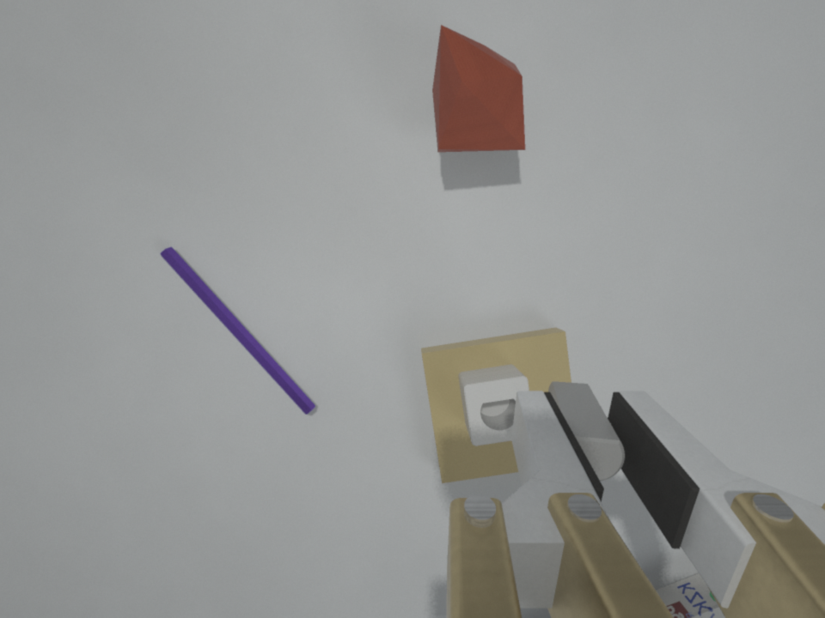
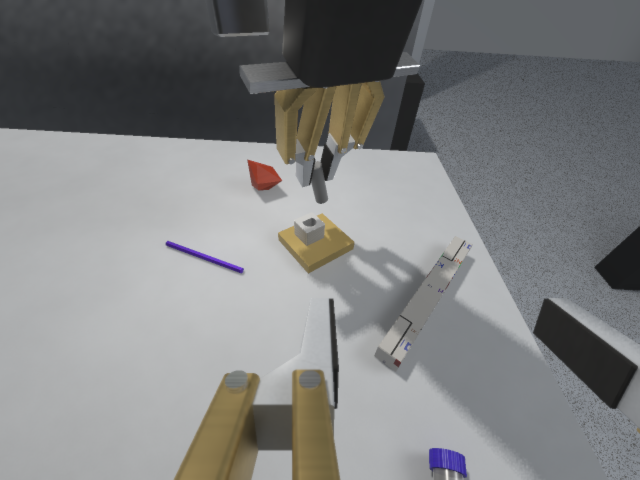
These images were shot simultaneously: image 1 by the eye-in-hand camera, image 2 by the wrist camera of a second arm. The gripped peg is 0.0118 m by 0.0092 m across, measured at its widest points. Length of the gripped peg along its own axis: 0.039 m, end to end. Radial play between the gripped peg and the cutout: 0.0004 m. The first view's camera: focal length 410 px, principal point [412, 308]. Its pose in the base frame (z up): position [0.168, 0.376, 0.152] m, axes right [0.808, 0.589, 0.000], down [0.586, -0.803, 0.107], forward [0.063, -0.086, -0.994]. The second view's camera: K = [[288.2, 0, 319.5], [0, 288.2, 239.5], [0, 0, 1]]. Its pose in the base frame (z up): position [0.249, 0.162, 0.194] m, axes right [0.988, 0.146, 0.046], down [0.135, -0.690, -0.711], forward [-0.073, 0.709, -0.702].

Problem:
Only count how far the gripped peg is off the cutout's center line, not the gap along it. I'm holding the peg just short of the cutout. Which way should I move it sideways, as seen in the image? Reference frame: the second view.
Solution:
Left.
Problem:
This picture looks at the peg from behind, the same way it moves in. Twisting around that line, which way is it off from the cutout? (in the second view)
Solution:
Clockwise.
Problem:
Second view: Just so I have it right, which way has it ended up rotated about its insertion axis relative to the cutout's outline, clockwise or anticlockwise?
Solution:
Clockwise
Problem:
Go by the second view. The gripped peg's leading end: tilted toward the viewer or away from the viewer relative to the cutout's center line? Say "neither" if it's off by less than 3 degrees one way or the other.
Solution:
Away
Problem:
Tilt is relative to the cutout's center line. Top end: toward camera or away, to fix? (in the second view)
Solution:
away
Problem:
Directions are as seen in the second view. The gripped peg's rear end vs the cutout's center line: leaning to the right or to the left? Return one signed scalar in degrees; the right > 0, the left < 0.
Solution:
-12
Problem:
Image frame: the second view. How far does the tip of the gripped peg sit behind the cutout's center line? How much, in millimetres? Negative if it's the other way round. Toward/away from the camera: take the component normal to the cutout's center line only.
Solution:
17
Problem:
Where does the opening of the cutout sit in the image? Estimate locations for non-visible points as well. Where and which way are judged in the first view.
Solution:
[499, 411]
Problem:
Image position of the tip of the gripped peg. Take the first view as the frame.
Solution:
[569, 393]
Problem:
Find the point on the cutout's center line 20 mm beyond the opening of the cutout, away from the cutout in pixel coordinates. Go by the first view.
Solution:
[515, 437]
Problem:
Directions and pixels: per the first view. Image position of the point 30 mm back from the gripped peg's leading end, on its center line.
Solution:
[585, 436]
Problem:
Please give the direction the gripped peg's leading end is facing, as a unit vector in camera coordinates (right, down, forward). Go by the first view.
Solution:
[0.25, -0.12, 0.96]
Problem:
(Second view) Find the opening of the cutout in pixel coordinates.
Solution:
[309, 221]
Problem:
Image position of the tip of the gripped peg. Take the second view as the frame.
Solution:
[321, 199]
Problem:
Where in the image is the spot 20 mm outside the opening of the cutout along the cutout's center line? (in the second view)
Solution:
[310, 204]
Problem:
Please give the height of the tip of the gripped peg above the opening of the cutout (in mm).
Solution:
12 mm
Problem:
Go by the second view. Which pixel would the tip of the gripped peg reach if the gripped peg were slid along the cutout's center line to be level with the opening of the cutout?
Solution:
[321, 210]
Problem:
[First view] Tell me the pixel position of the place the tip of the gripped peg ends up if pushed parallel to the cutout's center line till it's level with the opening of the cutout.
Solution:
[554, 381]
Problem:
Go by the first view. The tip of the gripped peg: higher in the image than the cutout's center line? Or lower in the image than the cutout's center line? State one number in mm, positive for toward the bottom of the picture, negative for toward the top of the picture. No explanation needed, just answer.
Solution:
-10
